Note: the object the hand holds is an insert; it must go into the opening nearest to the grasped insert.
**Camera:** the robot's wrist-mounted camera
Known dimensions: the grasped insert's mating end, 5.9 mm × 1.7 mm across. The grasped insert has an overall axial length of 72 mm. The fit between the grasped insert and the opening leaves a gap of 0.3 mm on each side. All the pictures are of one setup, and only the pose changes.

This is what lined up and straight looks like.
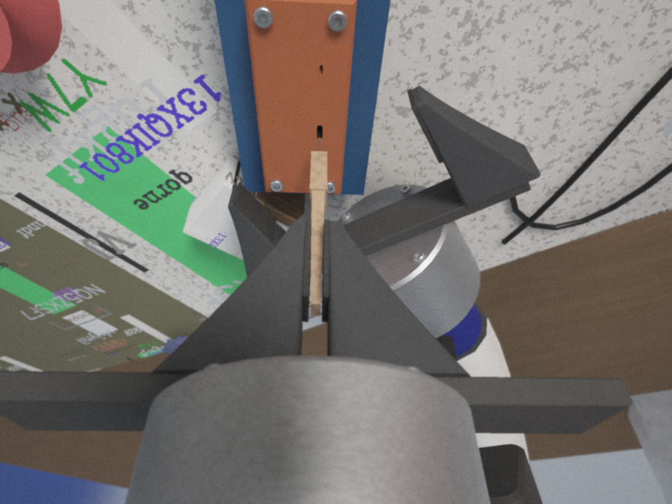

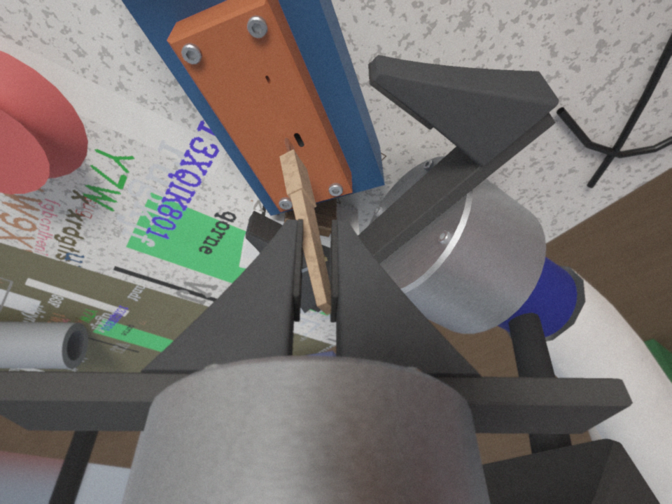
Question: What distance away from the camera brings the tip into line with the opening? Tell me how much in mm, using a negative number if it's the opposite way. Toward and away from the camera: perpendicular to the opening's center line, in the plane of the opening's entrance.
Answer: -1.6
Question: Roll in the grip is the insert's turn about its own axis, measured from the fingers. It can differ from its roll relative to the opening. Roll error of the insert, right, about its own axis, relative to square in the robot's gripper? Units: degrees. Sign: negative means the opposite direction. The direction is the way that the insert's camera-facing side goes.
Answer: -27
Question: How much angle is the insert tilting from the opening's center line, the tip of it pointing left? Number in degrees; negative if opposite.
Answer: 11
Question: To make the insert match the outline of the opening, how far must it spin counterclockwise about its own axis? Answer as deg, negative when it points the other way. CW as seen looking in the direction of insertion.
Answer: -4
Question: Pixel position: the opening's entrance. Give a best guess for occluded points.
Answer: (299, 140)
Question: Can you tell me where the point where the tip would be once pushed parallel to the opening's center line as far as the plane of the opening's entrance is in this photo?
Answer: (289, 142)

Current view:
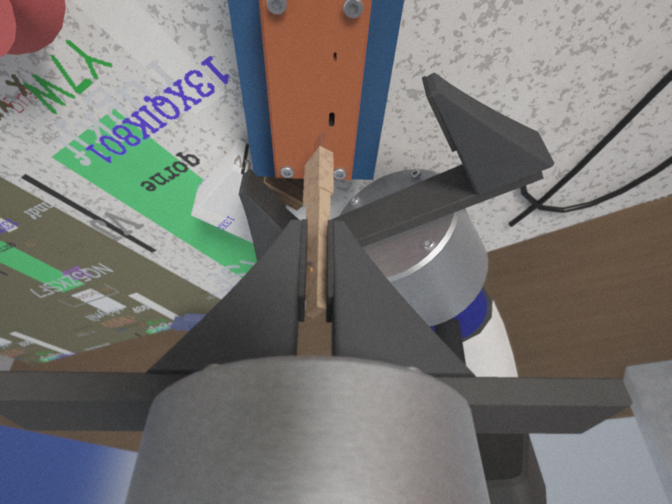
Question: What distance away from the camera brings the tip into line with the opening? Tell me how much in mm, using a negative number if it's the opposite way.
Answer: -1.5
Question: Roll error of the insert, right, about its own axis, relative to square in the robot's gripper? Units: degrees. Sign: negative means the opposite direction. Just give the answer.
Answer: 30
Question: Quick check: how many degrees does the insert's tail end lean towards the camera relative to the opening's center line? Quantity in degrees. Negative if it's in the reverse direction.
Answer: 1
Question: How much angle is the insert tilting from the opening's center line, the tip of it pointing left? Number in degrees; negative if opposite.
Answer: 0
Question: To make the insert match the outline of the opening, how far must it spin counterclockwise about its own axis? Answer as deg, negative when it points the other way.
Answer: 30
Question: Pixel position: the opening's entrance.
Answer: (331, 119)
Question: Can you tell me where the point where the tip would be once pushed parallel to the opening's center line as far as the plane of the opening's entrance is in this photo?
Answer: (319, 122)

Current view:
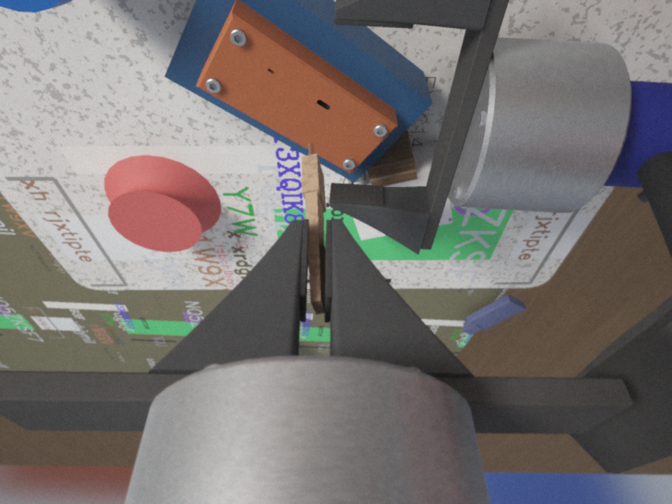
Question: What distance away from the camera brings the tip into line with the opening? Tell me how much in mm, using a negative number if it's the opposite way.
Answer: -1.4
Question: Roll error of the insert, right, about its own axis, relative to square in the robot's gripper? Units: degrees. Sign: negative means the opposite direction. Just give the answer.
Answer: -15
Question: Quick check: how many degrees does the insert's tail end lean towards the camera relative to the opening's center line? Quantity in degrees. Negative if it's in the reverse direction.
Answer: 3
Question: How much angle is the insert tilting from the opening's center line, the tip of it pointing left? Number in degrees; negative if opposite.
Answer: 3
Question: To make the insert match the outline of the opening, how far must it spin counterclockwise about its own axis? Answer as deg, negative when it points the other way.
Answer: 42
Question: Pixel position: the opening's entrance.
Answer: (323, 104)
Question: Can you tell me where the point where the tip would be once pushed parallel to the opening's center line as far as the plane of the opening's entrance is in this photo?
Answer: (314, 107)

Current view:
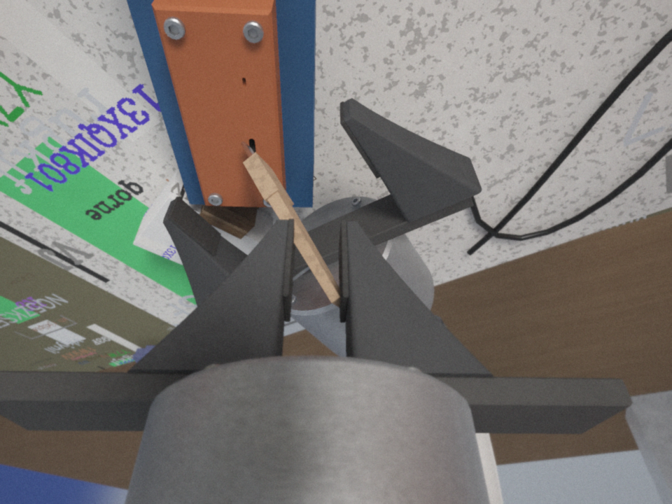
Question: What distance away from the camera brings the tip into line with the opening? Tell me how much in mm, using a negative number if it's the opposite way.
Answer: 1.5
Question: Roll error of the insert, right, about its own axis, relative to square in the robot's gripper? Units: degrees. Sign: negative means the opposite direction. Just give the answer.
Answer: -29
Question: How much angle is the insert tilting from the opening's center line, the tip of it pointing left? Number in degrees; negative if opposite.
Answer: 27
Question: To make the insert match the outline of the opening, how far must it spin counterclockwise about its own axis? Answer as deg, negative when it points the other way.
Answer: -30
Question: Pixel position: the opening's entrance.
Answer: (252, 145)
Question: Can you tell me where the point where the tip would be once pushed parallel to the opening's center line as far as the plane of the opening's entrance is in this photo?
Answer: (247, 141)

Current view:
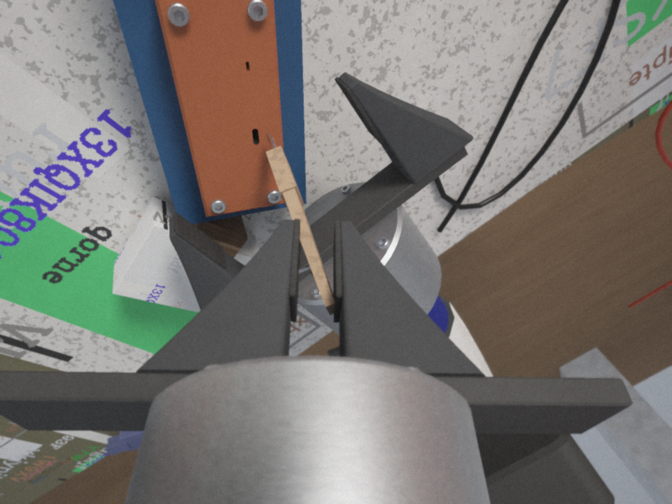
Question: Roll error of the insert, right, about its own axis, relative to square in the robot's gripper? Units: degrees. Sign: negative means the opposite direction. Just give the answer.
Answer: -15
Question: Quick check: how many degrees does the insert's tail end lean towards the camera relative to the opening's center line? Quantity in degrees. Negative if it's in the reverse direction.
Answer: -11
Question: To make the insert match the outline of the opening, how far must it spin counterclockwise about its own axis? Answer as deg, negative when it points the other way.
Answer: -17
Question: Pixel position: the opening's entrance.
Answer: (255, 136)
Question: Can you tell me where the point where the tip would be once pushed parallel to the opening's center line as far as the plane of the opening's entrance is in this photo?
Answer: (268, 134)

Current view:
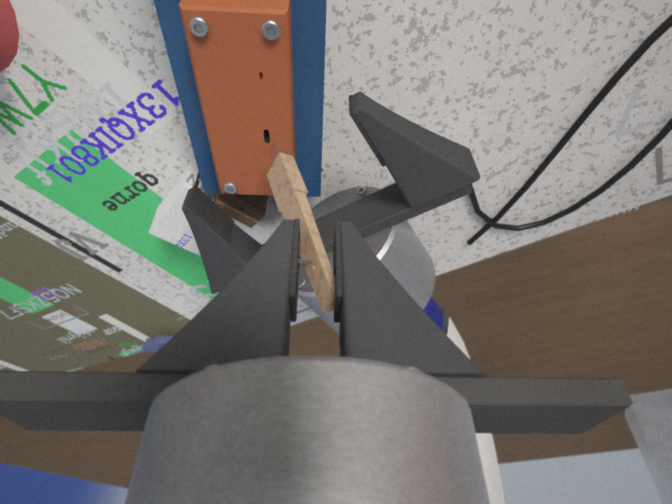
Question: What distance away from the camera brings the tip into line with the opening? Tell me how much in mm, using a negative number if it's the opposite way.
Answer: 4.9
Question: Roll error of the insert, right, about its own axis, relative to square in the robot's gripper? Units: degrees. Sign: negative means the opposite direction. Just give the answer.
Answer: 29
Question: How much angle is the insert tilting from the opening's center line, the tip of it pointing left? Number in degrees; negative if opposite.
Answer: 17
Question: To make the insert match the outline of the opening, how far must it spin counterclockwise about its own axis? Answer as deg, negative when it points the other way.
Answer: 29
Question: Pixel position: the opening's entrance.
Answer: (266, 136)
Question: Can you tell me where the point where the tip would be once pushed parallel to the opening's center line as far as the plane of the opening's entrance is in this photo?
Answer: (275, 127)

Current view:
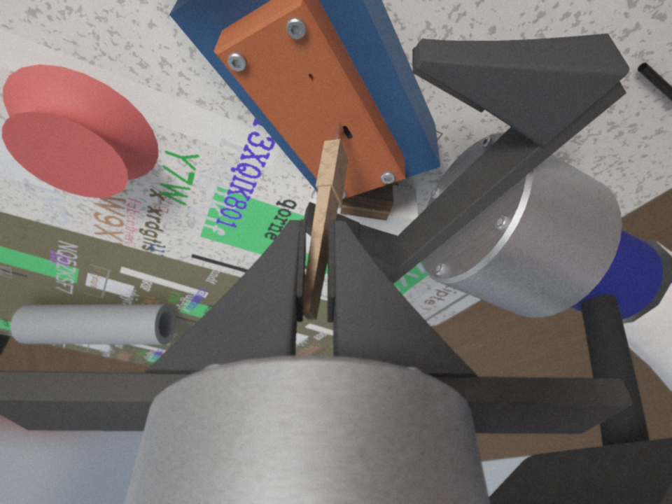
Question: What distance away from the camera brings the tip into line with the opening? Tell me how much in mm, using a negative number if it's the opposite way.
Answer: 3.9
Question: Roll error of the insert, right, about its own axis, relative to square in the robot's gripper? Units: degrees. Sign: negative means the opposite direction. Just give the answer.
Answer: -20
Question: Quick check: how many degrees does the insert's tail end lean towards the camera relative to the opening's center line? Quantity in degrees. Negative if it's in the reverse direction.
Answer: -5
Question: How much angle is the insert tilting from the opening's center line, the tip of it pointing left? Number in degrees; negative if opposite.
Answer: -4
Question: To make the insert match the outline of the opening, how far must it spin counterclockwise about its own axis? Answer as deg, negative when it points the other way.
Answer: 13
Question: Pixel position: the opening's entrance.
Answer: (347, 132)
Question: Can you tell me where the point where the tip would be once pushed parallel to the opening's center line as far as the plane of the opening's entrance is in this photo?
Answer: (340, 123)
